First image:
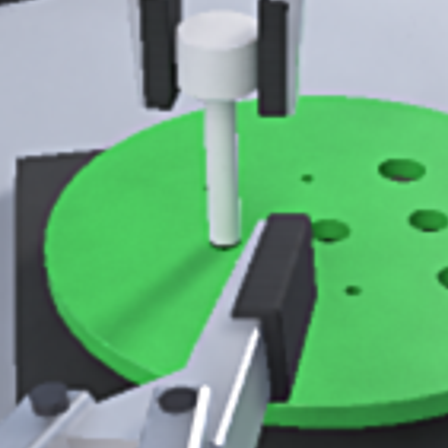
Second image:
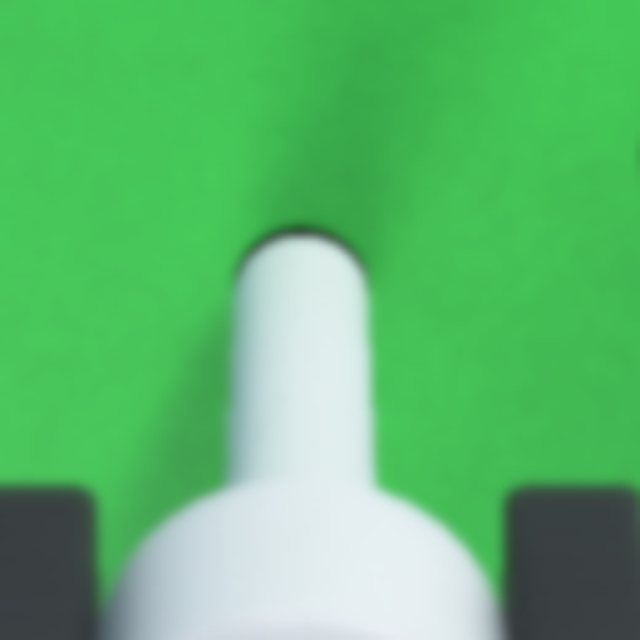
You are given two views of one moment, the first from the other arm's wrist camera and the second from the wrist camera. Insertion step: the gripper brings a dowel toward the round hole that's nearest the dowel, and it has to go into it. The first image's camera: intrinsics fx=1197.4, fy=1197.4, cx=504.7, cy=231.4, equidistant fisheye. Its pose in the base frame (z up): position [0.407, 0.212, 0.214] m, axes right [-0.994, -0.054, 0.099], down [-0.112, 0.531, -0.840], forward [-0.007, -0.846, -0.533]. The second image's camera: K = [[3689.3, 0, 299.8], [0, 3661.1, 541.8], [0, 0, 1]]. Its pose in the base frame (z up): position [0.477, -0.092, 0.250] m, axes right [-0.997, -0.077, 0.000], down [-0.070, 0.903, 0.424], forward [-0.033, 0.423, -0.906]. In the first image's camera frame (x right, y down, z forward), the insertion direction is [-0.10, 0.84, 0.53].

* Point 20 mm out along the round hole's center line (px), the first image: [223, 167]
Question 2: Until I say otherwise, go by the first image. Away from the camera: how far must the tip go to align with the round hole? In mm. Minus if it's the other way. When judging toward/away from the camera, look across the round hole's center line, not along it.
0.0
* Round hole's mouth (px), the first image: [225, 241]
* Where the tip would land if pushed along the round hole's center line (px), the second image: [300, 289]
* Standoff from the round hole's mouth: 1.4 mm
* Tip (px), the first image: [224, 236]
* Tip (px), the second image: [300, 298]
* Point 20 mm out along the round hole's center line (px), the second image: [300, 430]
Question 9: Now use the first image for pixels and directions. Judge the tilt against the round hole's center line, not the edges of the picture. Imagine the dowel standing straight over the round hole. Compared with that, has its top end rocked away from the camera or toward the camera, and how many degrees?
Toward the camera, 2 degrees.
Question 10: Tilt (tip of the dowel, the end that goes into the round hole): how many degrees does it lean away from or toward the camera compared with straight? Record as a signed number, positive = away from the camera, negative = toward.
2°
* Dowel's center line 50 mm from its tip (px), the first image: [219, 44]
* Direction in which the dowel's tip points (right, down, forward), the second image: [0.00, -0.46, 0.89]
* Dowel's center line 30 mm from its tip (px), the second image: [300, 546]
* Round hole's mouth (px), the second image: [300, 288]
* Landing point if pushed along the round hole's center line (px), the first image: [225, 241]
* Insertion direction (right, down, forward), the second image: [0.00, -0.42, 0.91]
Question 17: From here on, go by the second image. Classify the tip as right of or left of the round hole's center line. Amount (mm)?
0.0 mm
